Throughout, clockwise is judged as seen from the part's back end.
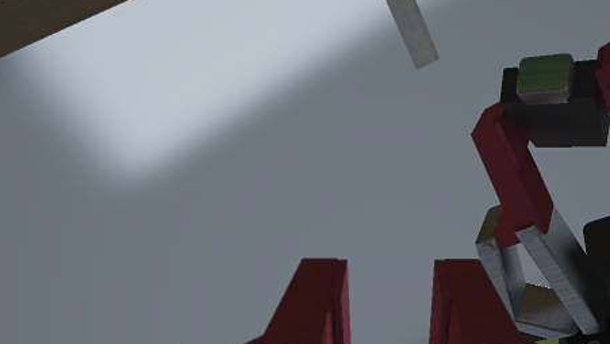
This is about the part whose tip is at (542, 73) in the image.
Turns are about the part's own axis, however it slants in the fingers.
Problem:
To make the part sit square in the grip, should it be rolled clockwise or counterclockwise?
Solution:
clockwise

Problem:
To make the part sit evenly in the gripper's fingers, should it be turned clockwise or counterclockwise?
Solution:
clockwise
